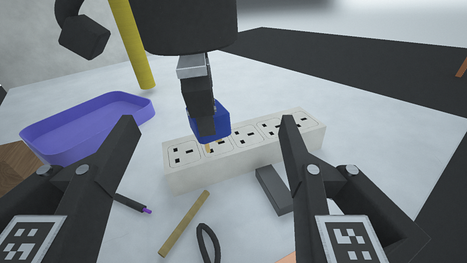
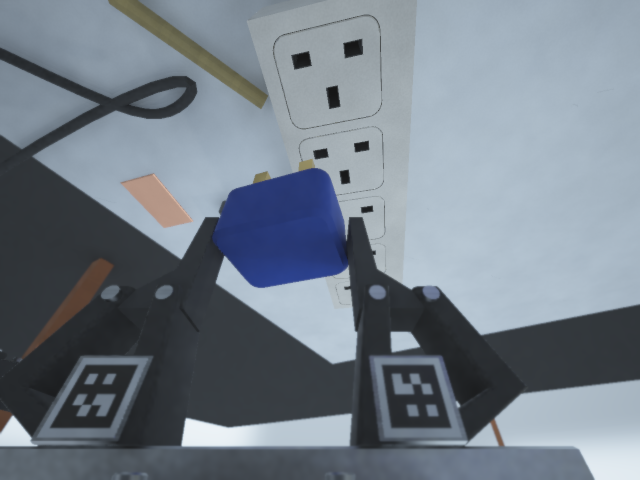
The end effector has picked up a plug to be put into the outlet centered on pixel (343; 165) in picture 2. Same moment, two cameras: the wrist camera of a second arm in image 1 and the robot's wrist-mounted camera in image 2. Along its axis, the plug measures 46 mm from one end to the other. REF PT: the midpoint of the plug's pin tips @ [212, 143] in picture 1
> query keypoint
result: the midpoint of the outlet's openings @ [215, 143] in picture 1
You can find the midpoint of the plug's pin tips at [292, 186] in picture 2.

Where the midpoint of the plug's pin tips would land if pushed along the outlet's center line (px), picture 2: [295, 160]
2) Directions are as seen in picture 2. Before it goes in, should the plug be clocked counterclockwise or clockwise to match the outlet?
clockwise
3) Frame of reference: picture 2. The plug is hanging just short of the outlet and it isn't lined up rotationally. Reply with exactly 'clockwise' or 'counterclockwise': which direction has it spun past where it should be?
counterclockwise
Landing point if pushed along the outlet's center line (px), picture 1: [215, 157]
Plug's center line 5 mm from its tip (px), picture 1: [211, 139]
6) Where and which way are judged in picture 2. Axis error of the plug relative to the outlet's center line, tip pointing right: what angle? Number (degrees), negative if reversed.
0
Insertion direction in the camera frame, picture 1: [0.08, 0.80, 0.59]
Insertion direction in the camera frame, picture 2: [0.00, -0.72, 0.69]
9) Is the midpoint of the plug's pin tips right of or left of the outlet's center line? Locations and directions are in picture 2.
Left
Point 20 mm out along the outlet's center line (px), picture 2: [345, 186]
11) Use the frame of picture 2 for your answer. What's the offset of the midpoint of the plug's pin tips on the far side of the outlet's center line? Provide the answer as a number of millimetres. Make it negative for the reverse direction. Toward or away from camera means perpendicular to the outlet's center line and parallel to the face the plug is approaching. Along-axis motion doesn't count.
-3
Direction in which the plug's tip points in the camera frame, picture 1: [0.08, 0.80, 0.59]
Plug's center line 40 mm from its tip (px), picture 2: [284, 246]
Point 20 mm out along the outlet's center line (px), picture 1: [214, 132]
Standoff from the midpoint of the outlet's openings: 24 mm
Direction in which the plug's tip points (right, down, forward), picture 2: [0.00, -0.72, 0.69]
